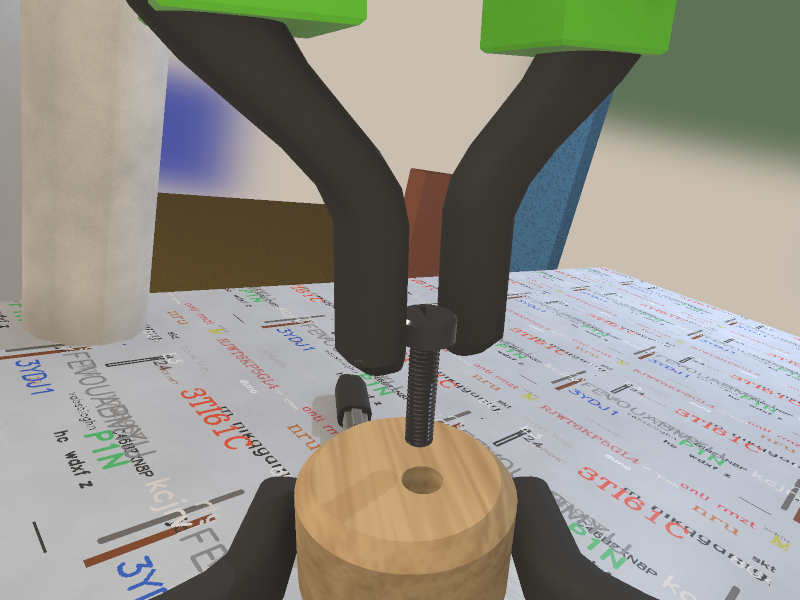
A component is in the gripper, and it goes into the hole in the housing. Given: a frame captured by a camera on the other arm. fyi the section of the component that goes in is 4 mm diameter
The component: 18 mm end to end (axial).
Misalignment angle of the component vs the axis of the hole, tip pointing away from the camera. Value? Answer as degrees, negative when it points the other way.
-1
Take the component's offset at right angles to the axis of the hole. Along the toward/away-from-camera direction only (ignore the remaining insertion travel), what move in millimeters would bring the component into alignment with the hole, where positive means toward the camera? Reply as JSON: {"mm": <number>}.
{"mm": 5}
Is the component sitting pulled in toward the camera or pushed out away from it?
Pushed out away from the camera, 5 mm.
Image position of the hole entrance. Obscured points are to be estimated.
[422, 479]
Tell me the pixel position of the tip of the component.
[418, 439]
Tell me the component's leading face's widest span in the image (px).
29
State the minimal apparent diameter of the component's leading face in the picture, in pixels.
17
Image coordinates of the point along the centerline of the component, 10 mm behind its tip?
[423, 374]
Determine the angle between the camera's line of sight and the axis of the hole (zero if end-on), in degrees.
51
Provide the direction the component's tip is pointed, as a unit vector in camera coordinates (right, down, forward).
[-0.05, 0.94, 0.34]
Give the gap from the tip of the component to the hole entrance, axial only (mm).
3
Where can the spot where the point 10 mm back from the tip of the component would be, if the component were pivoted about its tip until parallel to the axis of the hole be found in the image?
[421, 374]
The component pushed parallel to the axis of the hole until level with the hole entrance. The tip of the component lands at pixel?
[417, 455]
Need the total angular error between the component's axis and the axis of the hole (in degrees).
1
